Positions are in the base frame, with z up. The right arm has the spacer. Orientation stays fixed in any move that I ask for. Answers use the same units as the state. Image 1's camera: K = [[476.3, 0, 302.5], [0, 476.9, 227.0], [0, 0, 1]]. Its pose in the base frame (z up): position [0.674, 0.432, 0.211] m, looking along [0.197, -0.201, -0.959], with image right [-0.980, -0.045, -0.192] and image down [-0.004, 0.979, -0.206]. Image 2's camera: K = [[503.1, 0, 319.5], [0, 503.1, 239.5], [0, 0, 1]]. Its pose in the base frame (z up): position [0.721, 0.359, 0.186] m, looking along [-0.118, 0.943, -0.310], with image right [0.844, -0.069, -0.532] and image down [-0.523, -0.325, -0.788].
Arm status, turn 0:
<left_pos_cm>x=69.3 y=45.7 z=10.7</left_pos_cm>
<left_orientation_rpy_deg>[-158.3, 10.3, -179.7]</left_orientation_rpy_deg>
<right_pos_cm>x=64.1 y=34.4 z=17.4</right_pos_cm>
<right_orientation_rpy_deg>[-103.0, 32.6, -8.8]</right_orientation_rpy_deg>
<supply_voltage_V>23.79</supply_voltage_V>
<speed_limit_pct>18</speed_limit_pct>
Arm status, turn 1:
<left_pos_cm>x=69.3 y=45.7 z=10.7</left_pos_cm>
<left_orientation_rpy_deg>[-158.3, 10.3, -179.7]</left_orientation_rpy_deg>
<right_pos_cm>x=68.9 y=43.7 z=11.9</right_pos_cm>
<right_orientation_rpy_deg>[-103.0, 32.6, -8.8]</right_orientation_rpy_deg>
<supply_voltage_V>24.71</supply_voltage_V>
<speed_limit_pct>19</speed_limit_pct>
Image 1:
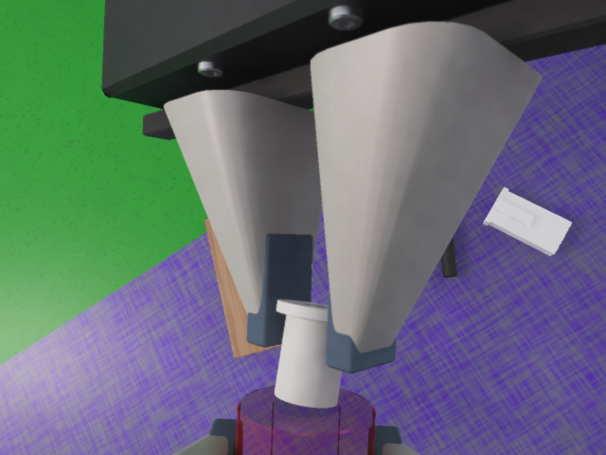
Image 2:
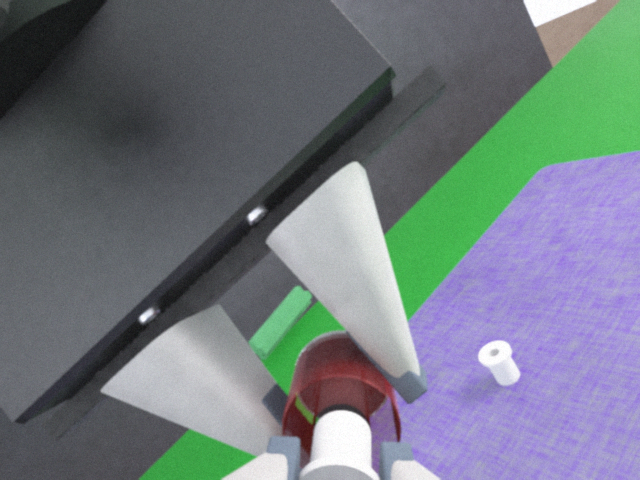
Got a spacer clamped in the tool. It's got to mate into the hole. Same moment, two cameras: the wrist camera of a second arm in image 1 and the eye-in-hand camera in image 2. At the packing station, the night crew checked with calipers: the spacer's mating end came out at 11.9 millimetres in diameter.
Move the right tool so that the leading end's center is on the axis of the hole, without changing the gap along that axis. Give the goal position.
x=68.9 y=43.7 z=11.9
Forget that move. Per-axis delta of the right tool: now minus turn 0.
x=4.8 y=9.3 z=-5.5
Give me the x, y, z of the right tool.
x=68.9 y=43.7 z=11.9
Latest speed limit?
19%
